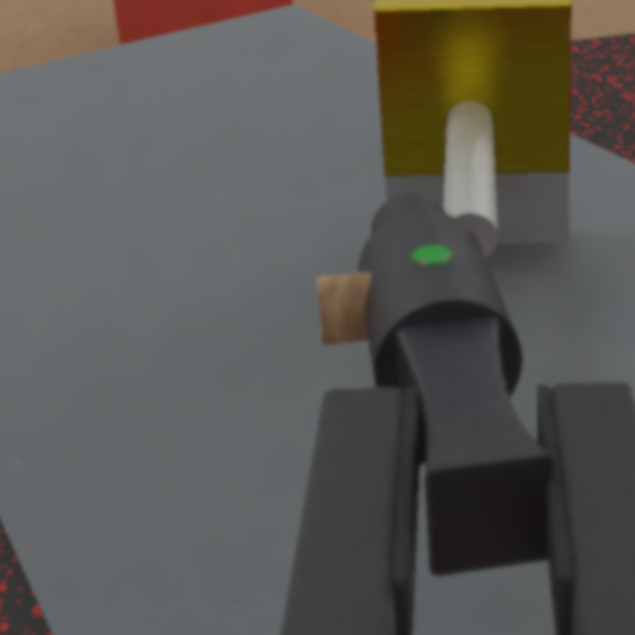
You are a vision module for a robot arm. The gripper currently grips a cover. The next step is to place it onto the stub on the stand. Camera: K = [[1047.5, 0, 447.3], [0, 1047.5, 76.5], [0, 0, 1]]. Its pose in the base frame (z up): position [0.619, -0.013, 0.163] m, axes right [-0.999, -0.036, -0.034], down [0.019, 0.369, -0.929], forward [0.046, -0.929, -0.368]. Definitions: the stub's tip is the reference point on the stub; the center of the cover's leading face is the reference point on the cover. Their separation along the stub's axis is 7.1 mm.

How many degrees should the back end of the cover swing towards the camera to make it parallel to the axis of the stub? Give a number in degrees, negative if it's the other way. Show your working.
Leading end at [410, 228]
50 mm back along its center line: [448, 364]
If it were straight, that would be at [393, 390]
The difference has a component of 24.5 px nearer to the camera
At about 5.31 px/mm, that's 24.5 / 5.31 = 4.6 mm
Its back end leans asin(4.6 / 50) = 5° that way, so its leading end points further from the camera
So: -5

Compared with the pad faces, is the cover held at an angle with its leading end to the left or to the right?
left

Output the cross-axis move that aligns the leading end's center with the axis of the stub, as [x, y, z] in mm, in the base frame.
[-11.8, -0.2, -6.4]

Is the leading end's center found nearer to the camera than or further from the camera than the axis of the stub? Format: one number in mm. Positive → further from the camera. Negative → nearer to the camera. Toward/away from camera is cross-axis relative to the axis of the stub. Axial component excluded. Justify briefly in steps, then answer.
Leading end at [410, 228], stub at [470, 237]
Gap along the axis ≈ 7.1 mm
Pushed straight on, it lands at [411, 211]
Its miss has a component of 23.0 px nearer to the camera
Scale that way ≈ 4.24 px/mm
Offset = 23.0 / 4.24 = 5.4 mm
So: -5.4

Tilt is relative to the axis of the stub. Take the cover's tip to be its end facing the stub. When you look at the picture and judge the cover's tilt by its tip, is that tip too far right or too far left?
The tip is too far left.

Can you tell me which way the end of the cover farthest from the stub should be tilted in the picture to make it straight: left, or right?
Left

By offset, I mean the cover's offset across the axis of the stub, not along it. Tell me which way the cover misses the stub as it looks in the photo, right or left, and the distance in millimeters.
Left, 12.3 millimeters

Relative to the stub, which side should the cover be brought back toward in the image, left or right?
Right

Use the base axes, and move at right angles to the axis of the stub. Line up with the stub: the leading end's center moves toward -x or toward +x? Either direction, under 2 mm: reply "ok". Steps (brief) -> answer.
Move to the right ≈ 12.3 mm, along [-1.00, -0.02, -0.08]
Move further from the camera ≈ 5.4 mm, along [0.08, 0.00, -1.00]
x: 12.3 × -1.0 + 5.4 × 0.08 = -11.9 mm
So: -x

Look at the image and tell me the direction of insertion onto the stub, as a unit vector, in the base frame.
[0.02, -1.00, 0.00]

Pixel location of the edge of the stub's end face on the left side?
[442, 235]

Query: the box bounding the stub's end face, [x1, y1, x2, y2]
[442, 212, 497, 261]

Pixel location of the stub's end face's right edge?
[497, 238]

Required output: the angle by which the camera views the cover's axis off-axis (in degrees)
26 degrees

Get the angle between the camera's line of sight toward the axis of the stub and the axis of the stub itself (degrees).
30 degrees

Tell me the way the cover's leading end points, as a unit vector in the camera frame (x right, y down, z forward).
[-0.15, -0.28, 0.95]

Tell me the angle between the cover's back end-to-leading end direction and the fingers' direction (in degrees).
11 degrees

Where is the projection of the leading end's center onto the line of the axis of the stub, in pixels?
[470, 255]

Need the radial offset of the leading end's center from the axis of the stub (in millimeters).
13.4 mm

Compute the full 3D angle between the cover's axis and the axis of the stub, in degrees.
11 degrees
